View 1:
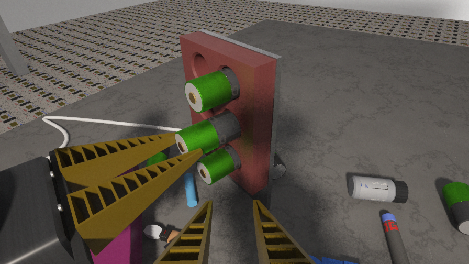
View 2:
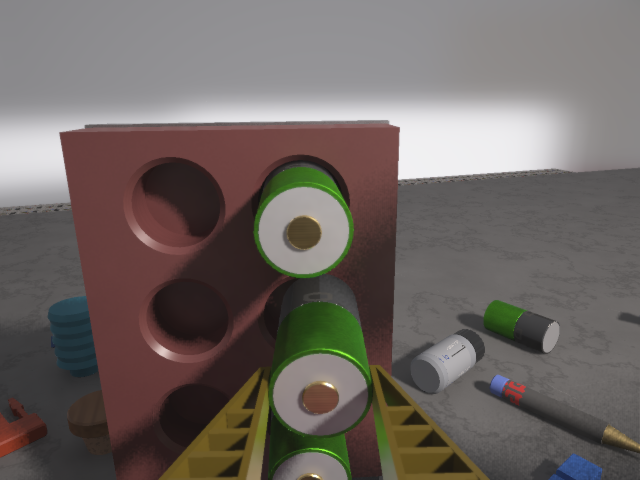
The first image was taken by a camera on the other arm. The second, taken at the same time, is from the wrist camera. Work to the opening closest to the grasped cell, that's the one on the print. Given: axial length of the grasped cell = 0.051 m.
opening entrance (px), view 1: (229, 124)
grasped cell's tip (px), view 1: (232, 124)
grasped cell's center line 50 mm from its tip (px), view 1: (182, 146)
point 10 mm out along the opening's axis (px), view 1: (220, 128)
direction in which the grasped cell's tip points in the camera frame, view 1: [0.80, -0.38, 0.46]
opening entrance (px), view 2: (303, 317)
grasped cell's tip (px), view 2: (319, 307)
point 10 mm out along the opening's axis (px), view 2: (304, 330)
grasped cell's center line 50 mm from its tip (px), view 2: (320, 395)
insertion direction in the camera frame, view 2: [-0.07, -0.29, 0.96]
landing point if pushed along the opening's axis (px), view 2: (319, 306)
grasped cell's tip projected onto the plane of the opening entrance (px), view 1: (233, 123)
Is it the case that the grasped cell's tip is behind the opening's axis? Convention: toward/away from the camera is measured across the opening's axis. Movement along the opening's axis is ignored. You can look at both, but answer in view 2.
no
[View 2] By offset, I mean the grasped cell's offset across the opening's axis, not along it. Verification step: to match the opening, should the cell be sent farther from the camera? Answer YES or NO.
YES
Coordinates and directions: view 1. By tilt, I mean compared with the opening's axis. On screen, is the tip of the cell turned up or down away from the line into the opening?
down
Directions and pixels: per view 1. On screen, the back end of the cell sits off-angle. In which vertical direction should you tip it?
Down
